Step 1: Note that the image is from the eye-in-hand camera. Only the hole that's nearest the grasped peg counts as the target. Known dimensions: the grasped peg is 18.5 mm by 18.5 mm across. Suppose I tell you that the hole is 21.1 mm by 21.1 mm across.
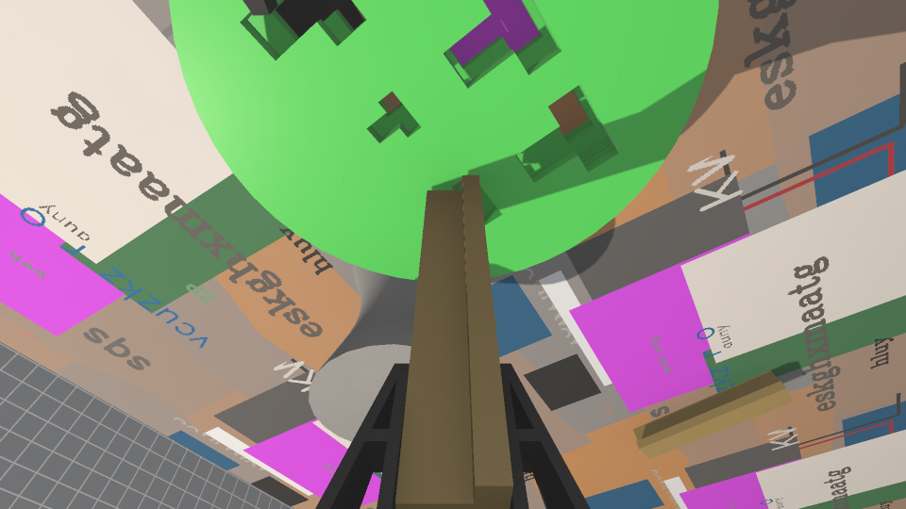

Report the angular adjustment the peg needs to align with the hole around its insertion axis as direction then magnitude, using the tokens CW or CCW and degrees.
CCW 37

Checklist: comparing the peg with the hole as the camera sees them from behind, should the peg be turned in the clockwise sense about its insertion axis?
No

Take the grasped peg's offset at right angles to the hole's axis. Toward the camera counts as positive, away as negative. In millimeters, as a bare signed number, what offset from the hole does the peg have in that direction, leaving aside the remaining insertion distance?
7

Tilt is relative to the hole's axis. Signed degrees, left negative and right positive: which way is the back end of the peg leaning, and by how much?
-2°

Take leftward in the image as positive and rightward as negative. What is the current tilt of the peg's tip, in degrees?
-2°

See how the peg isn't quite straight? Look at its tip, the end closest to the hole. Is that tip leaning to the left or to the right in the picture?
Right

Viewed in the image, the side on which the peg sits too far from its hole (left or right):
Left

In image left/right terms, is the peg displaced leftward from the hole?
Yes
